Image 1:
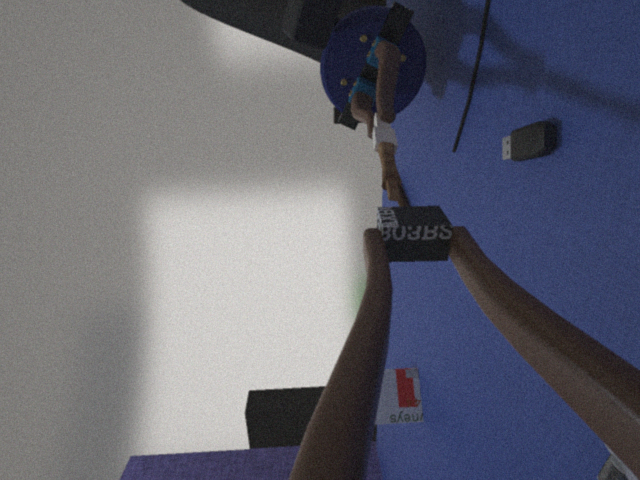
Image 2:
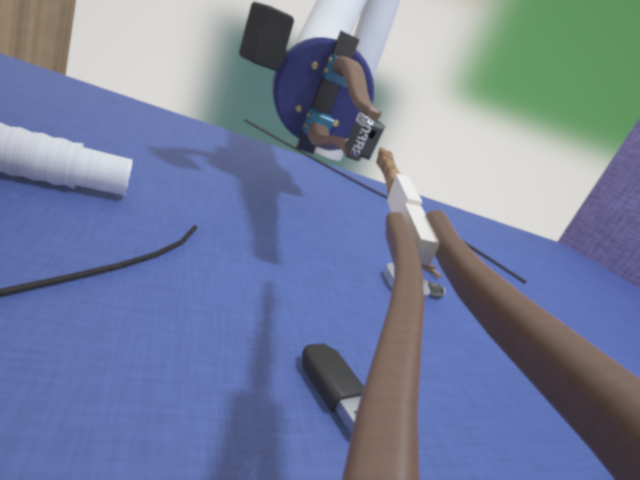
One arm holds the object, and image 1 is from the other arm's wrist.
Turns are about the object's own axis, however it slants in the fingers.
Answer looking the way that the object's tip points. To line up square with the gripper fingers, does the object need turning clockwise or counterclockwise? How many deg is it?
17° counterclockwise
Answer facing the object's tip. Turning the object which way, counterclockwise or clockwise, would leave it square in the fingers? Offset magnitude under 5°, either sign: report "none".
clockwise
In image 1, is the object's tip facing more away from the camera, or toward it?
toward
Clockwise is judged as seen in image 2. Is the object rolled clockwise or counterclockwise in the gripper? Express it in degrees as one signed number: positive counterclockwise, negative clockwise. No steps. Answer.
-17
